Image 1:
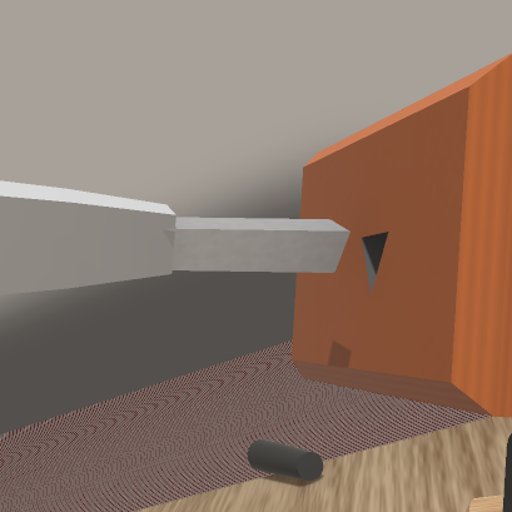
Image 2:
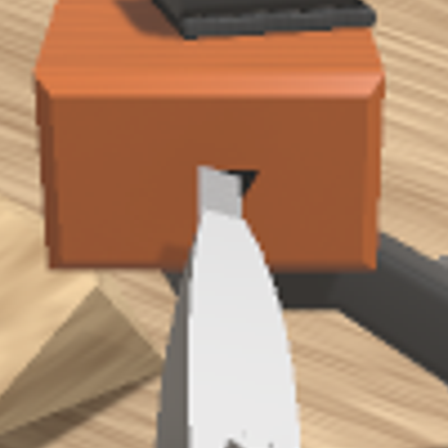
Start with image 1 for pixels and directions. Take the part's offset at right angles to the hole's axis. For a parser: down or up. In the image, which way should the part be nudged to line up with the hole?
down
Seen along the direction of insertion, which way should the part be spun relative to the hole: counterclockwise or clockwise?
It should be spun counterclockwise.
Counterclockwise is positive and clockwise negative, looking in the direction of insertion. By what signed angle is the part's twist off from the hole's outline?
-17°
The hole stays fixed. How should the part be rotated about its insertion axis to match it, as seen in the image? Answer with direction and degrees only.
counterclockwise 17 degrees
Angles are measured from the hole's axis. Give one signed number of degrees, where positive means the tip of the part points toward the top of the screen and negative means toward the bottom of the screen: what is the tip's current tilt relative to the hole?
3
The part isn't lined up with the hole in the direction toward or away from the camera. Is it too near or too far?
Too far
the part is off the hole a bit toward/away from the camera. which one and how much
away, 2.1 mm
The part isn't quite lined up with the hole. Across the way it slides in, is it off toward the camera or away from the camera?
away
